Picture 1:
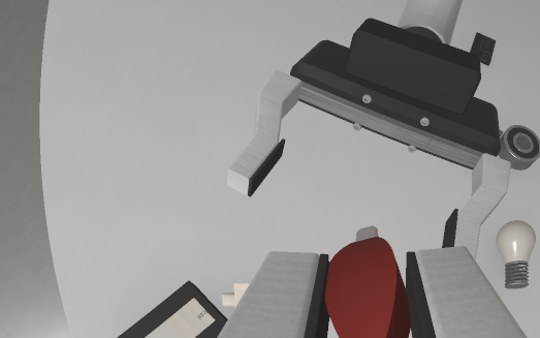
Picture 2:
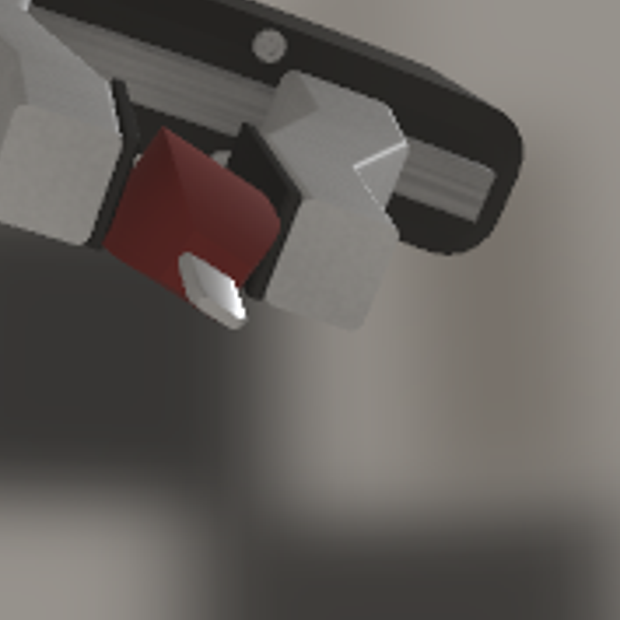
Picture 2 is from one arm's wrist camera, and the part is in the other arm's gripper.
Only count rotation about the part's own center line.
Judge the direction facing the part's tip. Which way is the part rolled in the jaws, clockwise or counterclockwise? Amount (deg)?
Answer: 15° clockwise
